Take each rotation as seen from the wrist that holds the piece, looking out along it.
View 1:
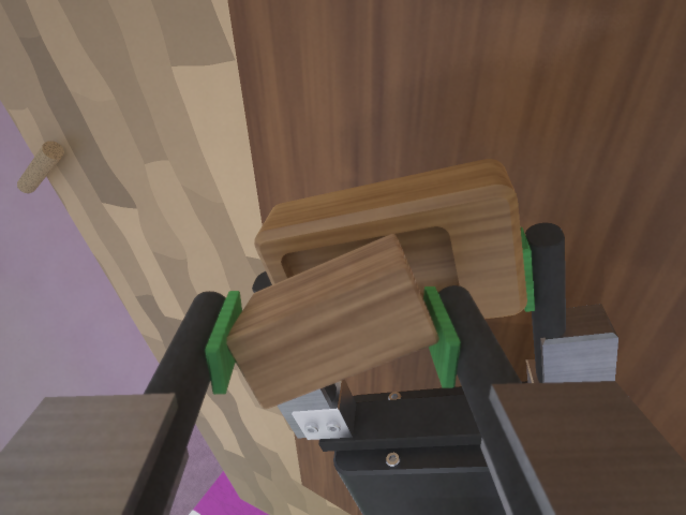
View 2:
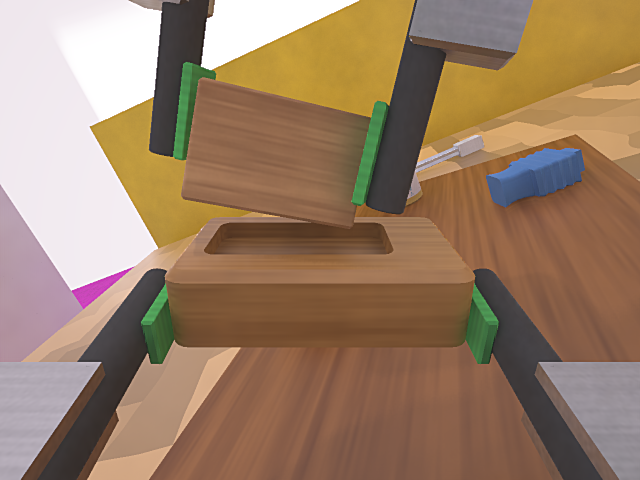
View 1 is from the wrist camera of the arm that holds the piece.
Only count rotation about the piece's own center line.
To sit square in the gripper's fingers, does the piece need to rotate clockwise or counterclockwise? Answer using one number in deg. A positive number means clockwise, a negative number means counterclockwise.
23.7

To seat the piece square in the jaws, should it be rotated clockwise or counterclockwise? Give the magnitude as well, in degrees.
23.7° clockwise
